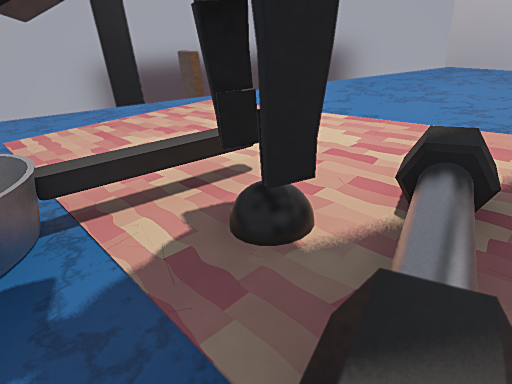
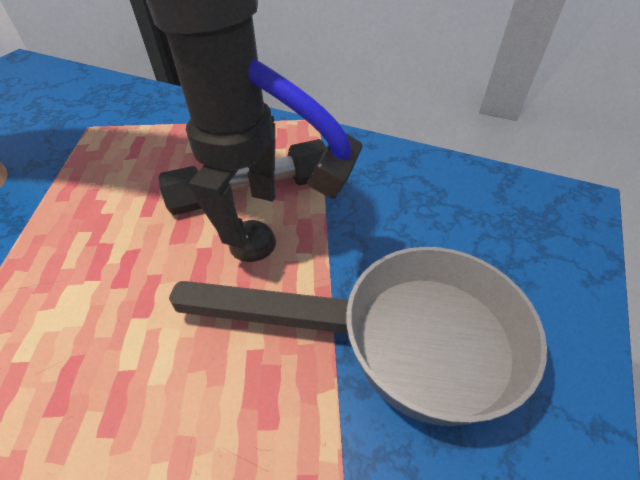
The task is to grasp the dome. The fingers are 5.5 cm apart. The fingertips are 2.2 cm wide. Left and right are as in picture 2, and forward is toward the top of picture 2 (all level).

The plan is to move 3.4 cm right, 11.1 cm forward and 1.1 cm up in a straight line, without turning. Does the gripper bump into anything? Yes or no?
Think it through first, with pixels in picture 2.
Path of the gripper's tip: (250, 219) to (291, 138)
Height above the table: 3.7 cm to 4.8 cm
Nothing is in the way.
Answer: No
